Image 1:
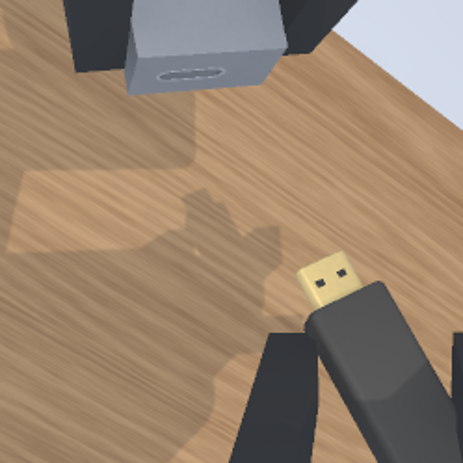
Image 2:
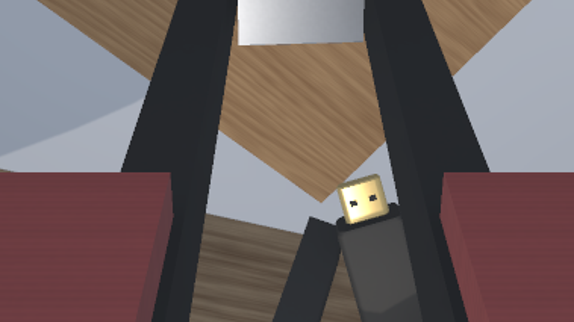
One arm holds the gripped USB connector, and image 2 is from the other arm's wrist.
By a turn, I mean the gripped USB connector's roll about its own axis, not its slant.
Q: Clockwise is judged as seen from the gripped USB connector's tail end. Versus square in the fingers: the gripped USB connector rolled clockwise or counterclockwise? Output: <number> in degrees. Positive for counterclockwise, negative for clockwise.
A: -16
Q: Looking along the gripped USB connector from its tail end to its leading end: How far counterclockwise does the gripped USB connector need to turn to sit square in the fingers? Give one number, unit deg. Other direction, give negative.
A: 16
